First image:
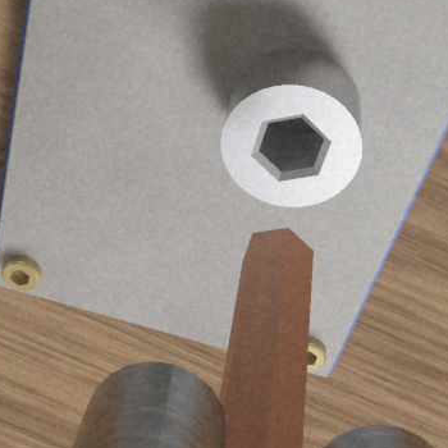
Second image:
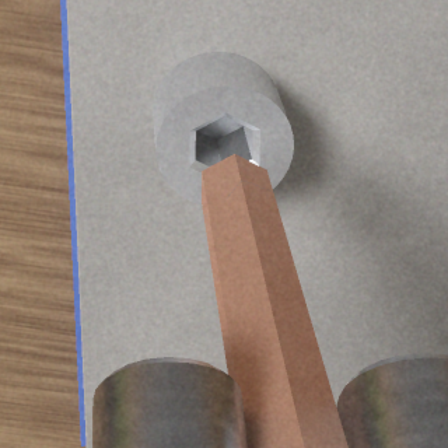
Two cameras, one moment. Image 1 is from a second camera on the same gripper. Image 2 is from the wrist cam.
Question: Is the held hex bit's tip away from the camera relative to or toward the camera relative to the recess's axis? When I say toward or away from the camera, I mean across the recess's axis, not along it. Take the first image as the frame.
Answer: away
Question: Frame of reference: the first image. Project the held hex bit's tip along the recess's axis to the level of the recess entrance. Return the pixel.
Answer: (286, 178)
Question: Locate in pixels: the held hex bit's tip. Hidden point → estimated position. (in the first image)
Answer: (278, 252)
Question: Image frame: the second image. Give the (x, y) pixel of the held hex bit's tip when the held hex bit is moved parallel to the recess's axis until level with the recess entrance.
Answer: (218, 118)
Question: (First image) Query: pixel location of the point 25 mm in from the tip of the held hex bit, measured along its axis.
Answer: (260, 407)
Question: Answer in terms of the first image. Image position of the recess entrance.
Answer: (290, 148)
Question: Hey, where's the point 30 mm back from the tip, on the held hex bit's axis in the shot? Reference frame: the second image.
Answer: (272, 361)
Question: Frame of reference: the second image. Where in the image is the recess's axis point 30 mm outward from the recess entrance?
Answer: (254, 284)
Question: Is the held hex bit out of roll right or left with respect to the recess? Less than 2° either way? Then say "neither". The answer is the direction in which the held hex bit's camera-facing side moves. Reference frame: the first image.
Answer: neither
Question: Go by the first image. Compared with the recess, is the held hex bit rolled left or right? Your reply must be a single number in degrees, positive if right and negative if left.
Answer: 0
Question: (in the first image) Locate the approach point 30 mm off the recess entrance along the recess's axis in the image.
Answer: (274, 289)
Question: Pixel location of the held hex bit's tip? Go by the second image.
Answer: (233, 184)
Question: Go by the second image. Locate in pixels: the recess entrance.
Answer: (224, 148)
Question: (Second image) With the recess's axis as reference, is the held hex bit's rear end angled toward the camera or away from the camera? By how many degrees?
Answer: 0°
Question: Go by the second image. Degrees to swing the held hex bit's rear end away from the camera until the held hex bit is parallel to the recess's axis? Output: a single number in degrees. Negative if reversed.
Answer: 0
